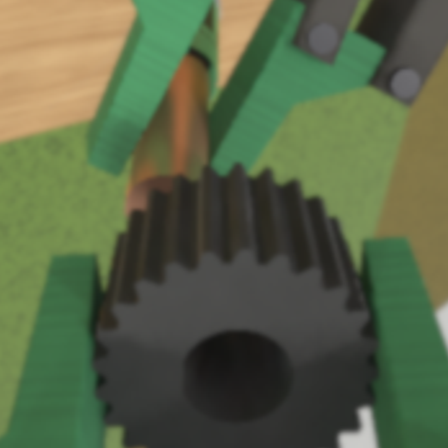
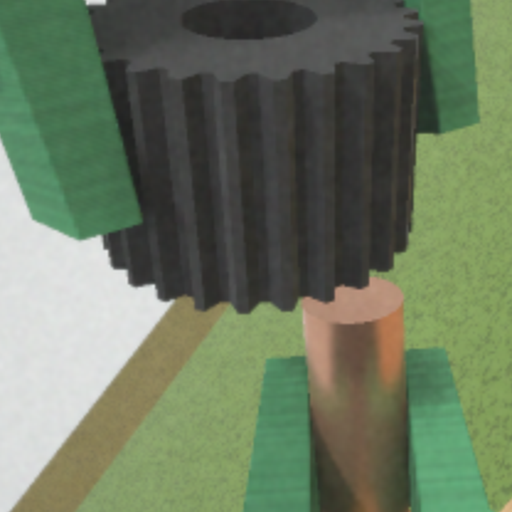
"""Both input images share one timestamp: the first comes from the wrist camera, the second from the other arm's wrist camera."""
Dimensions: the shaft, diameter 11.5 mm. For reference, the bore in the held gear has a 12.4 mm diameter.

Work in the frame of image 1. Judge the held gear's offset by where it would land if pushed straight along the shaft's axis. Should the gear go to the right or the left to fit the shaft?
It should go to the left.
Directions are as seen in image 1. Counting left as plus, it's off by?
-9.3 mm
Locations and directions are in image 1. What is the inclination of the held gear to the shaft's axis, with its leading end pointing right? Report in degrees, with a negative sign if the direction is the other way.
-1
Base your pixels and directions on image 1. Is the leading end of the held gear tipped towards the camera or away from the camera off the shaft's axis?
away
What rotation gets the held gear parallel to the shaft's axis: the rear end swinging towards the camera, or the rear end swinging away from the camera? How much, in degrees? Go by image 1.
9° away
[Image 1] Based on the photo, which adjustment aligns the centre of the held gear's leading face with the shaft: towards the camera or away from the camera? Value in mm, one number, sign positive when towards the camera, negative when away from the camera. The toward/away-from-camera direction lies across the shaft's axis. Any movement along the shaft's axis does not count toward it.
2.0
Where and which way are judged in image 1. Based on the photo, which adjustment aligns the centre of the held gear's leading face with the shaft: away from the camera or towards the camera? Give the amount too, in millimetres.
2.0 mm towards
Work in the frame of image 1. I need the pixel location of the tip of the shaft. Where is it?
(165, 209)
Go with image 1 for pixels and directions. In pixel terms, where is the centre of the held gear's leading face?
(231, 272)
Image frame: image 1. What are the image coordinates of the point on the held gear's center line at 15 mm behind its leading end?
(234, 340)
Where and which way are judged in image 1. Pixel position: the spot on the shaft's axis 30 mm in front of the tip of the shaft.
(150, 368)
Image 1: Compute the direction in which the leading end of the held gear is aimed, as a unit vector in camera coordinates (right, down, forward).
[-0.02, -0.36, 0.93]
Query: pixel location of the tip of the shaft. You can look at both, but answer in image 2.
(352, 298)
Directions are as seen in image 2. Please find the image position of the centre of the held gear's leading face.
(260, 223)
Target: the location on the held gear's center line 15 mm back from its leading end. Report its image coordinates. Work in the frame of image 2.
(252, 87)
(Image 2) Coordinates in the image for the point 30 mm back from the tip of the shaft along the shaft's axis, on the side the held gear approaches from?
(335, 25)
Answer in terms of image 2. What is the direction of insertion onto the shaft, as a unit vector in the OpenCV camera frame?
[0.05, 0.91, 0.41]
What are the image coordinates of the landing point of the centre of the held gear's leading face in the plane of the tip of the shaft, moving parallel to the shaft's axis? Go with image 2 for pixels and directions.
(269, 314)
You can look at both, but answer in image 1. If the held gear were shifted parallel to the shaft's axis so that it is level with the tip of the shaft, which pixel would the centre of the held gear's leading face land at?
(230, 222)
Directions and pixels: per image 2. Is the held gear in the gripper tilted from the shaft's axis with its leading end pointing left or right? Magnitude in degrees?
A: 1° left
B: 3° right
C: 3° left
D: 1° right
C
